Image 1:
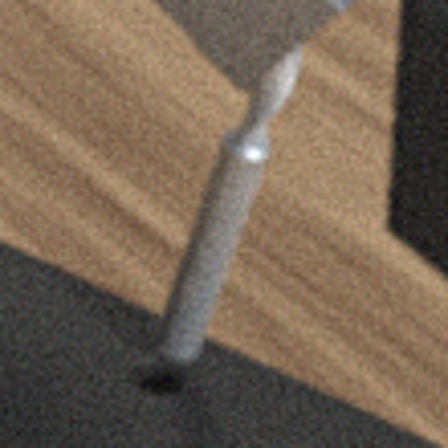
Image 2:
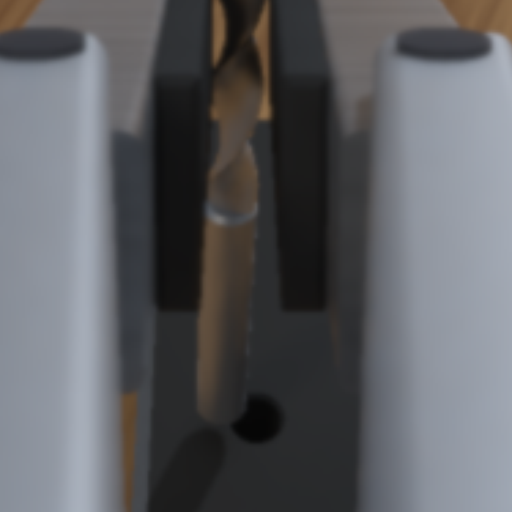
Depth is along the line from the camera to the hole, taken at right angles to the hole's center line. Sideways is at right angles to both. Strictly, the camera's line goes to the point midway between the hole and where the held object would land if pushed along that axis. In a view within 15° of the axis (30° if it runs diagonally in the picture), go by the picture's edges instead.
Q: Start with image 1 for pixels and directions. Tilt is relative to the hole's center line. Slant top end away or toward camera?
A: away

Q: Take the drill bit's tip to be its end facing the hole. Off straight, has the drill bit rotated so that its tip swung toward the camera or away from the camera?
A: Away from the camera

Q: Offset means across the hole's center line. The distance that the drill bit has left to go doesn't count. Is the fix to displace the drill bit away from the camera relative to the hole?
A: No

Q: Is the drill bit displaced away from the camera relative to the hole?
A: Yes

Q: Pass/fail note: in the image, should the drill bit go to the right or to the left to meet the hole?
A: To the left

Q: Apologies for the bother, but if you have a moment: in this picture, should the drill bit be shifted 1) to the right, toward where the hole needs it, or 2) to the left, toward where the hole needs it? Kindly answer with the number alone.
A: 2

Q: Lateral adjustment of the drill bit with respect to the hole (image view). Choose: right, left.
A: Left

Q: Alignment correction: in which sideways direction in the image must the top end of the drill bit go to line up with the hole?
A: Left

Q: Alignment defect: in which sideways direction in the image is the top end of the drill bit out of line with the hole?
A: Right

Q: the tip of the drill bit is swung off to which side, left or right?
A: left
